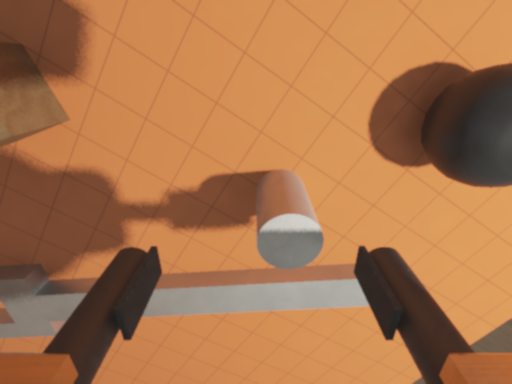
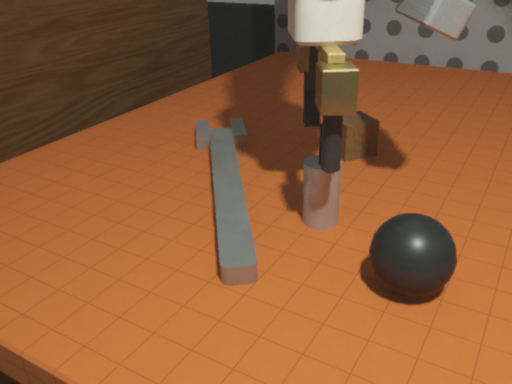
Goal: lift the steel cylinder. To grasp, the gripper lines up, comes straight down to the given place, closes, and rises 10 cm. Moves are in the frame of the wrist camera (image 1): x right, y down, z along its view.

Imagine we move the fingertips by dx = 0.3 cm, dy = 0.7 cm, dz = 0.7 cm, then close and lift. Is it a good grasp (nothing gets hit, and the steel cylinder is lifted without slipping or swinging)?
No.

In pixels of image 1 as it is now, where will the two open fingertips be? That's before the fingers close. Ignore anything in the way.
(174, 271) and (356, 271)

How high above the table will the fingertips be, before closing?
5.5 cm
